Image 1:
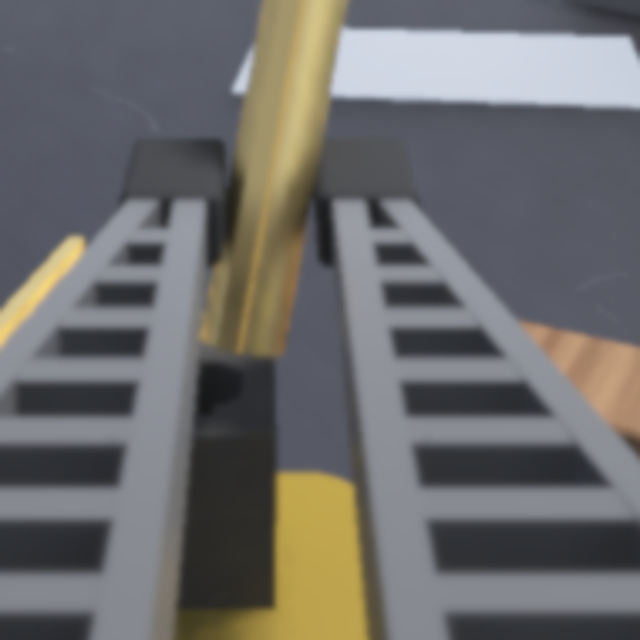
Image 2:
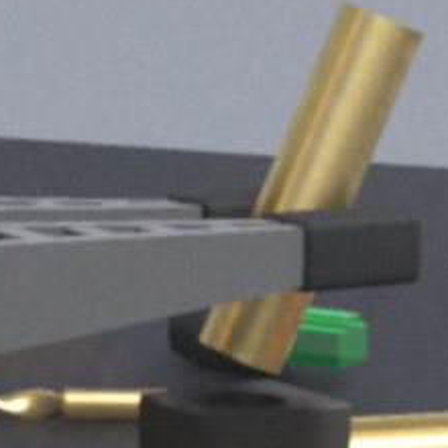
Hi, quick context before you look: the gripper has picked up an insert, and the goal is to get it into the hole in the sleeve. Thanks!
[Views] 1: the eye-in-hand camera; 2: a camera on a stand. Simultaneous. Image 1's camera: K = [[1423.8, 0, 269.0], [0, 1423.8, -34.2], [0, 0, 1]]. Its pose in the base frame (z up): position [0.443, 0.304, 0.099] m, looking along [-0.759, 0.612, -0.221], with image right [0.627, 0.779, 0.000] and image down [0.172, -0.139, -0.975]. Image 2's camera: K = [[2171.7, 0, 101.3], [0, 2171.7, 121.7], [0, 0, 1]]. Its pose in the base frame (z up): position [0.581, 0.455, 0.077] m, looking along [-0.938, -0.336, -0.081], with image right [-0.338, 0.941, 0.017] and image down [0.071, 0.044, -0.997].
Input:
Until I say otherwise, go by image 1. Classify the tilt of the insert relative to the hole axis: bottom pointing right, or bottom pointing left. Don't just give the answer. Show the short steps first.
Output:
Bottom at [242, 345]
30 mm back along its center line: [294, 59]
If it were straight, that would be at [240, 66]
The difference has a component of 56.8 px right
At about 9.8 px/mm, that's 56.8 / 9.8 = 5.8 mm
Its top leans asin(5.8 / 30) = 11° that way, so its bottom points left
=> Left

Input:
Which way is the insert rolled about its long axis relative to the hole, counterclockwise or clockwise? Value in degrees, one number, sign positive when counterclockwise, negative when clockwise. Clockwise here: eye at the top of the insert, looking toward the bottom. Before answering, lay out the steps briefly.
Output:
Across its bottom, its midline runs from [202, 336] to [282, 355]
Matched to the hole, that would run from [200, 337] to [283, 353]
So it's rolled about 17° clockwise
=> -17

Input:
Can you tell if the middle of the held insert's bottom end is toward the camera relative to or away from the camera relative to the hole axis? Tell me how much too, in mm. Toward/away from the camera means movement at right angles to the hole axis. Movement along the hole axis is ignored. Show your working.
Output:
Image 1: bottom at [242, 345], hole at [197, 382]
Image 2: bottom at [245, 357], hole at [244, 398]
Let g be the gap along the axis, d the offset away from image 1's camera, and s the offset to the right in image 1
s ≈ 4.7 mm
In image 1 it looks 3.5 mm out along the axis: 0.87 g + 0.49 d - 0.01 s = 3.5
In image 2 it looks 0.0 mm across the axis (right is positive): 0.79 d + 0.61 s = 0.0
Solving: g = 6.1 mm, d = -3.6 mm
=> Toward, 3.6 mm

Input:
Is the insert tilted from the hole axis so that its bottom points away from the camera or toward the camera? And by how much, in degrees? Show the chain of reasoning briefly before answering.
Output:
If it were straight, the insert would be seen about 62° from end-on
It's seen about 81° from end-on
Its top leans 81 - 62 = 19° away from the camera, so its bottom points toward the camera
=> Toward, 19°

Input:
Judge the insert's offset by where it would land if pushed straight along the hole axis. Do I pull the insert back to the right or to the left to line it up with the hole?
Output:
left
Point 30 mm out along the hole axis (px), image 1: [194, 114]
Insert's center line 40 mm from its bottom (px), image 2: [377, 45]
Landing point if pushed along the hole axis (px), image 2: [244, 408]
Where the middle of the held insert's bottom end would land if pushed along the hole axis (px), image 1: [242, 398]

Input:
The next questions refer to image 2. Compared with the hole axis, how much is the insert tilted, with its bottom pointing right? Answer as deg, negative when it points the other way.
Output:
-21

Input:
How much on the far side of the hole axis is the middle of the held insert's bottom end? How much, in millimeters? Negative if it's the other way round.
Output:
-5.9

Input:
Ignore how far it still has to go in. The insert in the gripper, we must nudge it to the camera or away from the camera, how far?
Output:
Away from the camera, 5.9 mm.

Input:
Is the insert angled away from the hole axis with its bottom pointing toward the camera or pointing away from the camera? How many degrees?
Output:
Toward, 2°

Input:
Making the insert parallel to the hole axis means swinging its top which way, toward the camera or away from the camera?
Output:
Toward
